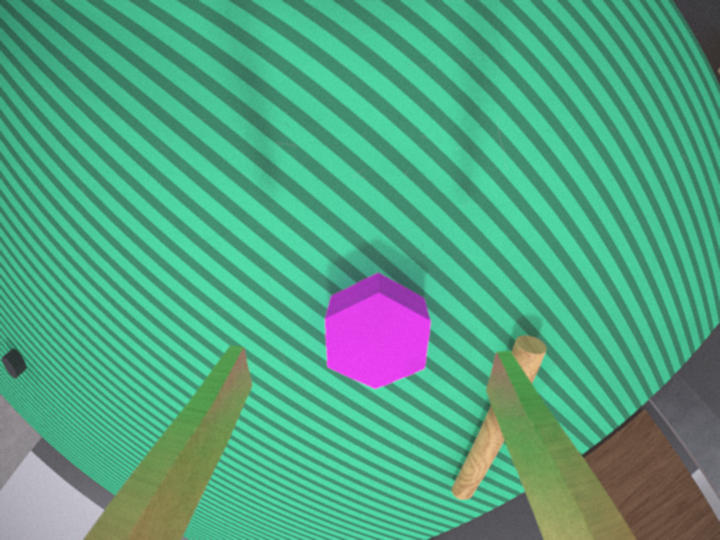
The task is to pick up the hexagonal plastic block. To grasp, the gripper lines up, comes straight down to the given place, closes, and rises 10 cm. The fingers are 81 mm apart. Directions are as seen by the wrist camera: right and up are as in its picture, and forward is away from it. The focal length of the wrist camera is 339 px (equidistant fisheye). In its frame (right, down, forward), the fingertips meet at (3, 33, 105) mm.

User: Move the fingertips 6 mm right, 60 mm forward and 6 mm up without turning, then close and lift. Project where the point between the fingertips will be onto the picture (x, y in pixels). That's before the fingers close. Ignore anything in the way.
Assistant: (377, 325)

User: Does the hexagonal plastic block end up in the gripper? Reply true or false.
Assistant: true

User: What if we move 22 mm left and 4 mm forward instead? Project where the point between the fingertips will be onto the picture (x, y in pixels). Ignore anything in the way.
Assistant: (303, 369)

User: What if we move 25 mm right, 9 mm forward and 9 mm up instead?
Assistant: (439, 341)

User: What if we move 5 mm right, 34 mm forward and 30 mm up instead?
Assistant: (379, 277)

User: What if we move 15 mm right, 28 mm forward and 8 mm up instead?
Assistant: (404, 333)

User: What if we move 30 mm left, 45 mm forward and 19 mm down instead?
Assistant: (302, 382)

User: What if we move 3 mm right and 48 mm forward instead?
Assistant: (374, 342)

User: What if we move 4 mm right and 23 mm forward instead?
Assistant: (378, 356)
